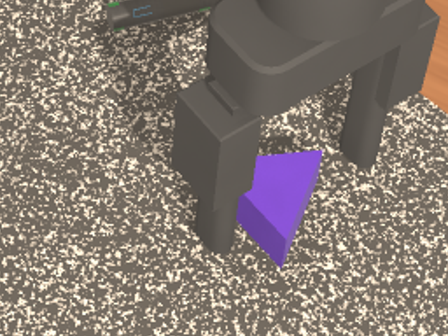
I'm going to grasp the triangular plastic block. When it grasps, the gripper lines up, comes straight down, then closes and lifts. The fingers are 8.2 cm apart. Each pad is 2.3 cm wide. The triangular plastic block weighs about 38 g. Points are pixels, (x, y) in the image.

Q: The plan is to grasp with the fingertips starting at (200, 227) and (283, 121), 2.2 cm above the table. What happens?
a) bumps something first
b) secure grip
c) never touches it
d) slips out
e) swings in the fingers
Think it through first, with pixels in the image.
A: Way in: clear.
The fingers overlap it by 0.6 cm from their tips.
They meet a corner or a slope.
That's too steep for friction to hold.
Answer: d
